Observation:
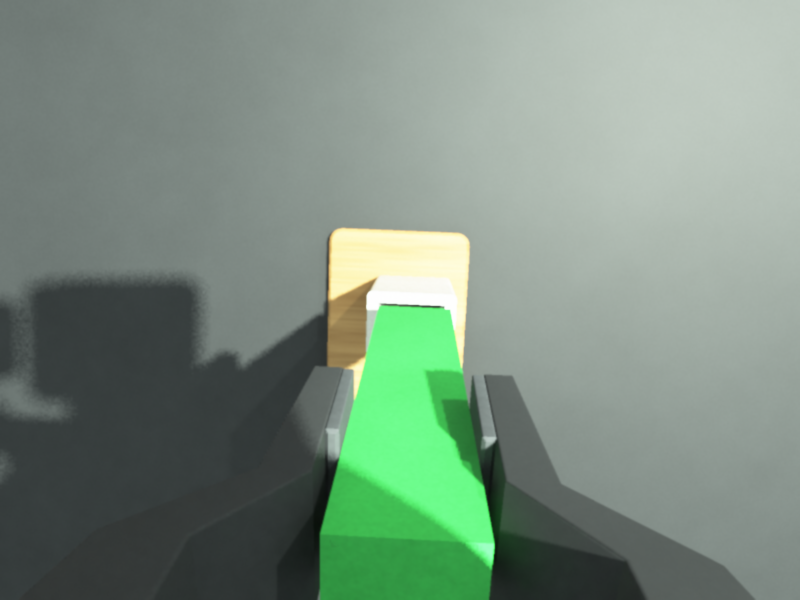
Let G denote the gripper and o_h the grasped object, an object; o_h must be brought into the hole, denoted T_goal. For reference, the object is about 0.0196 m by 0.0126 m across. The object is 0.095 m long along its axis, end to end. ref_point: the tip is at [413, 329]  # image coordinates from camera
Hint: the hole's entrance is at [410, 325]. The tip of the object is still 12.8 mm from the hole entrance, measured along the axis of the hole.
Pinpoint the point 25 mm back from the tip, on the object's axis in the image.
[412, 362]
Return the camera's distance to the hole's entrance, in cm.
17.1 cm
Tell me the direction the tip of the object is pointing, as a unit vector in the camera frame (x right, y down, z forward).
[0.03, -0.26, 0.96]
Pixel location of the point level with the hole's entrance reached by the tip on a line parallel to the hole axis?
[414, 320]
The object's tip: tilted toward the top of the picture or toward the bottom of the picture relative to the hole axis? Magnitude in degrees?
up, 6°
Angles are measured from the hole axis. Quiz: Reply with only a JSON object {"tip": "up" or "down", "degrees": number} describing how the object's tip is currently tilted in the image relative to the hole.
{"tip": "up", "degrees": 6}
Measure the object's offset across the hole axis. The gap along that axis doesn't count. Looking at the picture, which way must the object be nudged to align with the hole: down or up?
Down
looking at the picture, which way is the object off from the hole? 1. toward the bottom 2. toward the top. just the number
2
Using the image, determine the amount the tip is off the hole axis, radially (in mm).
1.9 mm
